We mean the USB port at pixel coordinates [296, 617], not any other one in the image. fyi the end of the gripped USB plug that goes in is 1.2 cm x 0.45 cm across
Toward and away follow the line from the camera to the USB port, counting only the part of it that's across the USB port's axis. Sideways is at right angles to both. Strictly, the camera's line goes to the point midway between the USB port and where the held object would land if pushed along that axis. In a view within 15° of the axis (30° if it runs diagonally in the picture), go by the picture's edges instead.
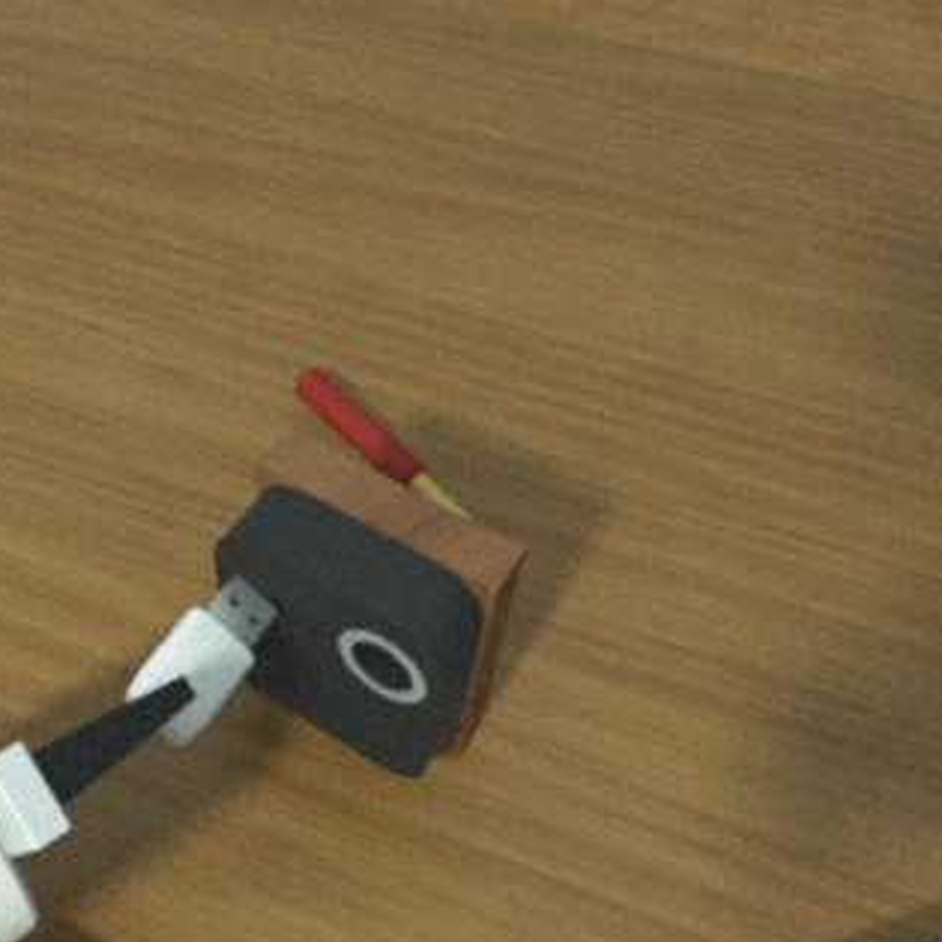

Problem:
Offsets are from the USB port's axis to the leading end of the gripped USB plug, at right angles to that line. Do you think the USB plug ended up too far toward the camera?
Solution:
No
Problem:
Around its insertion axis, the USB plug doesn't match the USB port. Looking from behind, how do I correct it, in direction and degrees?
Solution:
Counter-clockwise by 29°
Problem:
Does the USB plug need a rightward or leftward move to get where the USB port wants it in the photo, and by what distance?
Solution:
Rightward, 9.9 mm
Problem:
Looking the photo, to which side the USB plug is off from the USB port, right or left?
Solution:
Left
